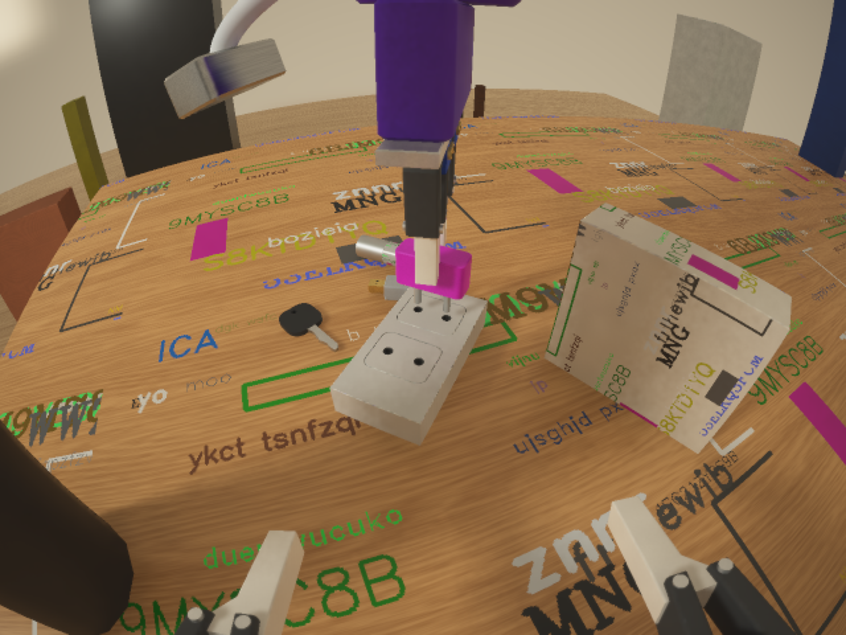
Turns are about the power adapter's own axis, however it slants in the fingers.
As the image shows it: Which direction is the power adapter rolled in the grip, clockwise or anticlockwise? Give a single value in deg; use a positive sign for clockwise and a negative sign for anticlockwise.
15
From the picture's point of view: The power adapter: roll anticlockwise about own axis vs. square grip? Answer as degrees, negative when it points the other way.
-15
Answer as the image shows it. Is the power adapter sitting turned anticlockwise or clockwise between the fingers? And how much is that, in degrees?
15° clockwise
